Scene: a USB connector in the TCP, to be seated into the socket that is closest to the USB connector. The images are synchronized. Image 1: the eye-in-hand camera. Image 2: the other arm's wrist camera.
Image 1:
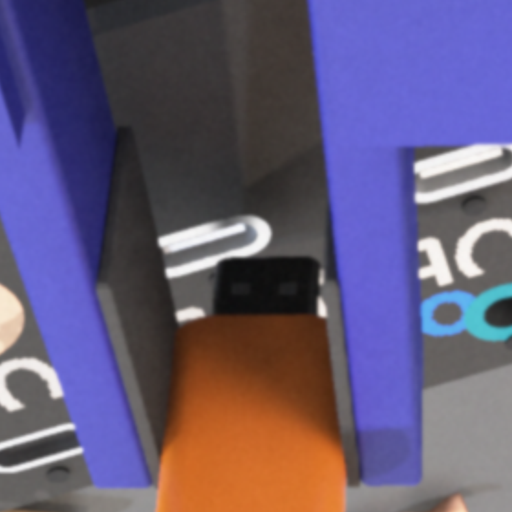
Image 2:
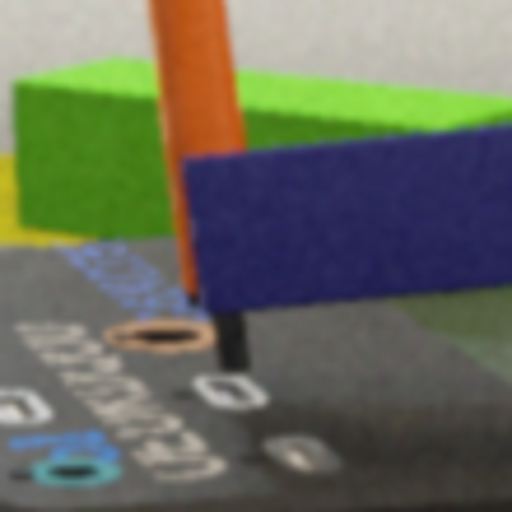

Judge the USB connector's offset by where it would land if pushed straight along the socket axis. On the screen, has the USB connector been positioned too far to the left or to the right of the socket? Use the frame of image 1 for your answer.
It has been positioned too far to the right.
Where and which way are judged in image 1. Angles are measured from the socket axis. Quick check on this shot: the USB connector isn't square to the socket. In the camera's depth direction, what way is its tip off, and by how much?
Toward the camera, 4°
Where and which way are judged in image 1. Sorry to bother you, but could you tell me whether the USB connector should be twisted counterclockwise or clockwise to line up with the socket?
Counterclockwise
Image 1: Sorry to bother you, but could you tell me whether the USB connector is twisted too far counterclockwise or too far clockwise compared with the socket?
Clockwise
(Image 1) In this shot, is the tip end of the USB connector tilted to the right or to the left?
It's tilted to the right.
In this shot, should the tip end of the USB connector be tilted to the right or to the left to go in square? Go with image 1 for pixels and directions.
It should be tilted to the left.
